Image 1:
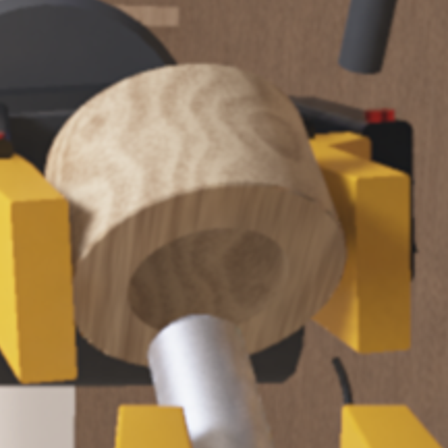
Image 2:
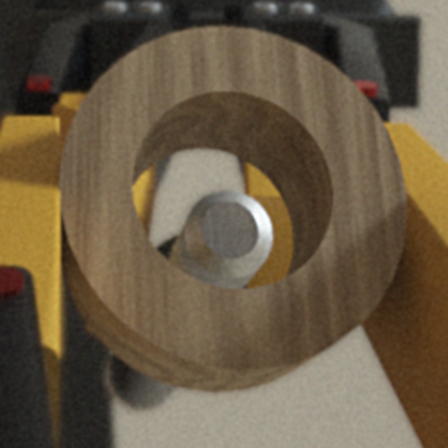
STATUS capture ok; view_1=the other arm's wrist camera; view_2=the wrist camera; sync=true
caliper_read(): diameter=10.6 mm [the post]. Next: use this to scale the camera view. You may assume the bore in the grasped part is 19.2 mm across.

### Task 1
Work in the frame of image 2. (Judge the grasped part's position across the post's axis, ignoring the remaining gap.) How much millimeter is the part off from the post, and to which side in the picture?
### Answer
4 mm to the left
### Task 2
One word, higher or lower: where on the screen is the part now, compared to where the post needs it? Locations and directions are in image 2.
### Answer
lower
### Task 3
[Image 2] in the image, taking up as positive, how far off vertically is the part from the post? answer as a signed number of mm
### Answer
-3 mm
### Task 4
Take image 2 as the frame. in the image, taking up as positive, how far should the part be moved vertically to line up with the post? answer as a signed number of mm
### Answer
+3 mm
